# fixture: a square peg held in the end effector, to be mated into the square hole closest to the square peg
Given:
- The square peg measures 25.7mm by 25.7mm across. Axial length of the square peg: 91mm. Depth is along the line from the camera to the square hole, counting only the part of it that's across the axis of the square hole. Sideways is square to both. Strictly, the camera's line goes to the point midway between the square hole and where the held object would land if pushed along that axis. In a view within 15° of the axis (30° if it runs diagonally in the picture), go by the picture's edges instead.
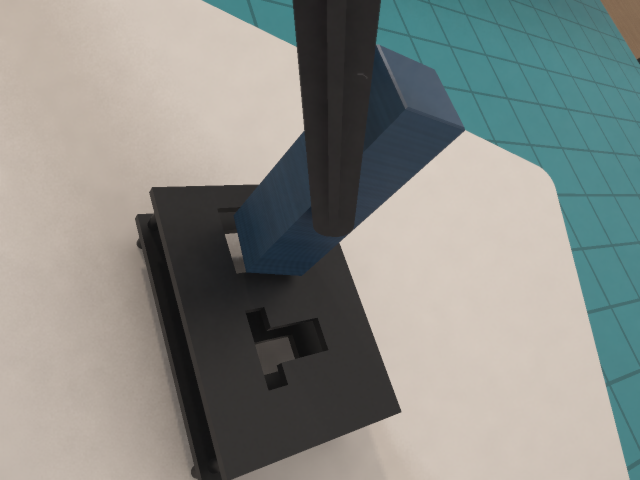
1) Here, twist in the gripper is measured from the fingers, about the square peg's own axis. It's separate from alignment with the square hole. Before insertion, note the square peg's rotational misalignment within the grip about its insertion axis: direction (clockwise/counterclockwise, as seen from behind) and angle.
Counterclockwise, 15.3°
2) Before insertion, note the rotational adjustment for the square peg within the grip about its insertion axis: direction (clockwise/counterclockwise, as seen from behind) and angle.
Clockwise, 15.3°
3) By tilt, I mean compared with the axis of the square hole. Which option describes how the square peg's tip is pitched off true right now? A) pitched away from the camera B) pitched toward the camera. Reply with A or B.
B
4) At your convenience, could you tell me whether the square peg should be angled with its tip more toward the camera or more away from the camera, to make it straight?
Away
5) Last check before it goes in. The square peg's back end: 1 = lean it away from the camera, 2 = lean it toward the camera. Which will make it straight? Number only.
2
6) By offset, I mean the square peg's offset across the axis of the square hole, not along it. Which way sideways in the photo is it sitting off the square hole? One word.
right
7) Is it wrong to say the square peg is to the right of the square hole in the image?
No
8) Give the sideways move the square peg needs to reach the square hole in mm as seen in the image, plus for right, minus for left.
-5.2 mm
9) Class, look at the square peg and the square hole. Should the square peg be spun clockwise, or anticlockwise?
anticlockwise
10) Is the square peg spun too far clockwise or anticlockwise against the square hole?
clockwise
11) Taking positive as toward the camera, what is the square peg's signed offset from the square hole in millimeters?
+2.5 mm
